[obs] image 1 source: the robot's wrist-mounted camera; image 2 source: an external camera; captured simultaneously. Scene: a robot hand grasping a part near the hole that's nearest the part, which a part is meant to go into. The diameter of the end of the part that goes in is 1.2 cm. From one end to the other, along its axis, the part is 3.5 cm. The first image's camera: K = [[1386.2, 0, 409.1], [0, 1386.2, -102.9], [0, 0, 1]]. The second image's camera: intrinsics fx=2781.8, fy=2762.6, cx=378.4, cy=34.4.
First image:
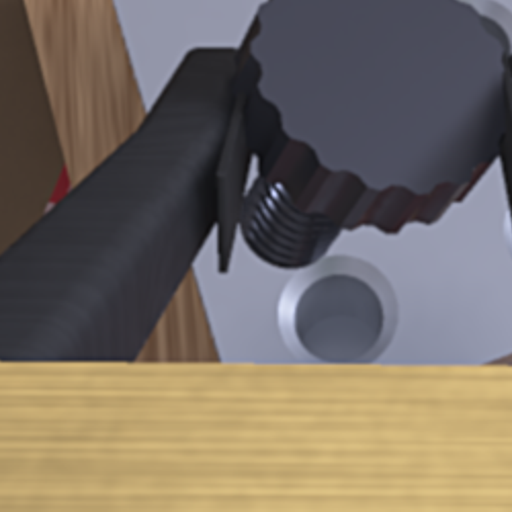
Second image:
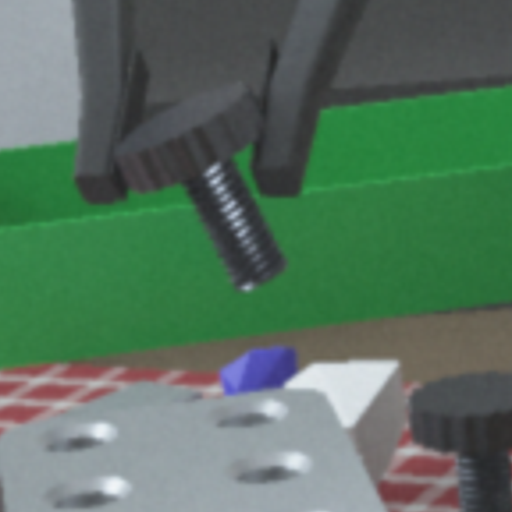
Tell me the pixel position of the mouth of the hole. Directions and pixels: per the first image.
[338, 312]
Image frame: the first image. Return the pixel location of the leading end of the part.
[284, 225]
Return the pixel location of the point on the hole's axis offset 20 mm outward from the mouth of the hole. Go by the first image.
[335, 256]
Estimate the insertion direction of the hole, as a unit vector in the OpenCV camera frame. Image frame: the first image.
[-0.03, 0.59, 0.81]
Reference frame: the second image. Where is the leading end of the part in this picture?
[261, 277]
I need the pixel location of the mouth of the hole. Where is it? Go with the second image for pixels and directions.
[246, 413]
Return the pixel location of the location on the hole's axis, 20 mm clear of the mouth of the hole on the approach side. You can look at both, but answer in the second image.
[236, 315]
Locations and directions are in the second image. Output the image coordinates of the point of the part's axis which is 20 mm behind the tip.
[215, 186]
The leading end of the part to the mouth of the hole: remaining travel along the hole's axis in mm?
27.7 mm
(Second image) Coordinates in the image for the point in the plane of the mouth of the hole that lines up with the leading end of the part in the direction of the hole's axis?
[275, 414]
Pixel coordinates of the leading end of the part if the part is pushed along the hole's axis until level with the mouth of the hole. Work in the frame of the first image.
[294, 307]
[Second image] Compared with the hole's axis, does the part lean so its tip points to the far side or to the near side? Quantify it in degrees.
0°
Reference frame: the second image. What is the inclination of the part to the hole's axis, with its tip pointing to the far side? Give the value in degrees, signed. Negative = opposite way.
0
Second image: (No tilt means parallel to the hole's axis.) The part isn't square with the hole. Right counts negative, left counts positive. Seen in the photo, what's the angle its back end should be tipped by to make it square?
-21°
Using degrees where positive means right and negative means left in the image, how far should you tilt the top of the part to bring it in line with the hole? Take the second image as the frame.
21°
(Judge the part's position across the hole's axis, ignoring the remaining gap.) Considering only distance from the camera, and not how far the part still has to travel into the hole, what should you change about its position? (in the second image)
Move it farther from the camera
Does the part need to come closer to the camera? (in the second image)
No.
